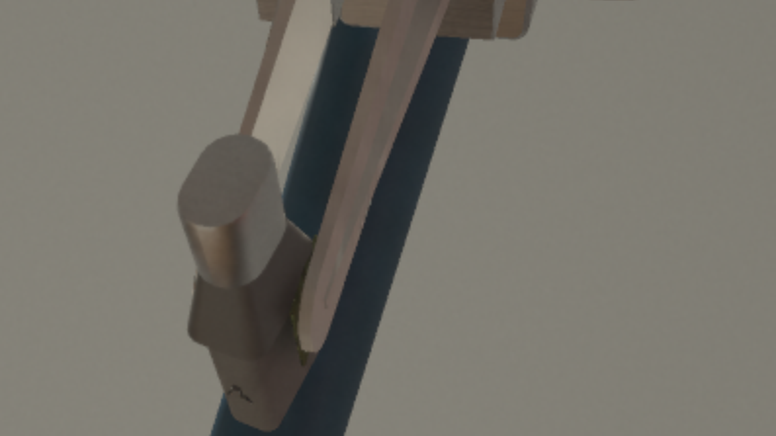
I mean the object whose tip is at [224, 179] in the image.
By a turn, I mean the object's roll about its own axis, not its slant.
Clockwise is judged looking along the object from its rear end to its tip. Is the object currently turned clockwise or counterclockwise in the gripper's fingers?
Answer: counterclockwise
